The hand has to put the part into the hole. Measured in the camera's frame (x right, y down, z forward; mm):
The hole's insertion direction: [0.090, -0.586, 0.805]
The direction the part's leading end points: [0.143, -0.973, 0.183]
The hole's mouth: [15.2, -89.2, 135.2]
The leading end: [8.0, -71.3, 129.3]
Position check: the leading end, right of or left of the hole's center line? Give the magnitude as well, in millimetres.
left, 5.9 mm
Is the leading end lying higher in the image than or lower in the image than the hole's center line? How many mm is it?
lower, 11.0 mm
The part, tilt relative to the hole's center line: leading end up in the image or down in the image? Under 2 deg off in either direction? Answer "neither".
up
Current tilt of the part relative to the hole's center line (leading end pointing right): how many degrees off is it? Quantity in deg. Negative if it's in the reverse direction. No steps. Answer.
4
